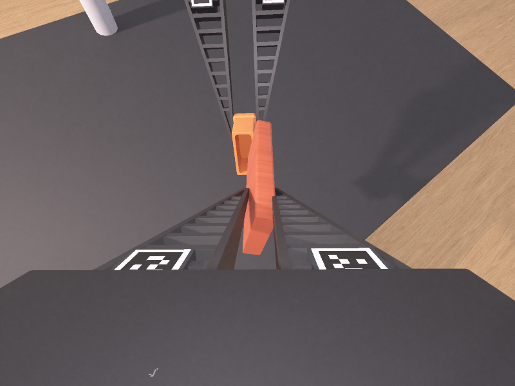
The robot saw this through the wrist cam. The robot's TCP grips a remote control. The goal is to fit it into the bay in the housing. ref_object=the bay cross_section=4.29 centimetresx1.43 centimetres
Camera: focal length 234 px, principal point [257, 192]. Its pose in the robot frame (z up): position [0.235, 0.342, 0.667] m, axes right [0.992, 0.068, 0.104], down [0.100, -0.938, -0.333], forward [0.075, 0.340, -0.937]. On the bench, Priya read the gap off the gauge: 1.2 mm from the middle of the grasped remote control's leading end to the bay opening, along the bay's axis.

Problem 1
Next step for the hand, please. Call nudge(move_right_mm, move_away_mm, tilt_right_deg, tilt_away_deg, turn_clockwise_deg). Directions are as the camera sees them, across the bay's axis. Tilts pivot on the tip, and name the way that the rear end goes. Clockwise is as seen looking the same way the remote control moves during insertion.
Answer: nudge(-11.8, 16.1, -1, -3, -15)
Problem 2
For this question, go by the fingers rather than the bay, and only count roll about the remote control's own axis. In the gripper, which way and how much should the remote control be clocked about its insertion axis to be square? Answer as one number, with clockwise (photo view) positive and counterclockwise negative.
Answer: -15°
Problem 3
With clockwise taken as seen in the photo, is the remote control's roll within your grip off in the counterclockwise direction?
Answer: No
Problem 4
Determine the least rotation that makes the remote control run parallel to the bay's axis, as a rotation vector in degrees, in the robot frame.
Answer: [-3, 0, -1]
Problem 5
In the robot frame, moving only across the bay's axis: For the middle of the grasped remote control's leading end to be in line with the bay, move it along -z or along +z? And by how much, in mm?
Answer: 15.1 mm -z
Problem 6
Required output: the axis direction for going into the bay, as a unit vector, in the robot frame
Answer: [0.00, 0.90, -0.44]
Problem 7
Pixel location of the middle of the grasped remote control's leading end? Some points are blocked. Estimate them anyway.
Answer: [258, 141]
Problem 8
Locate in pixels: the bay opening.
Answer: [244, 155]
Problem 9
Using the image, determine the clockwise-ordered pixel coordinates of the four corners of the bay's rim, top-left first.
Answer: [234, 134], [251, 134], [253, 173], [239, 173]
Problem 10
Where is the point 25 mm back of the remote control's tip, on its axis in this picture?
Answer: [258, 160]
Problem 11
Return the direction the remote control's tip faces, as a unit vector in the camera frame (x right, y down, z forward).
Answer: [0.01, -0.73, 0.68]
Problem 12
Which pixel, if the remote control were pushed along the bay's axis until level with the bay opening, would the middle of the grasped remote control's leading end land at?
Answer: [258, 140]
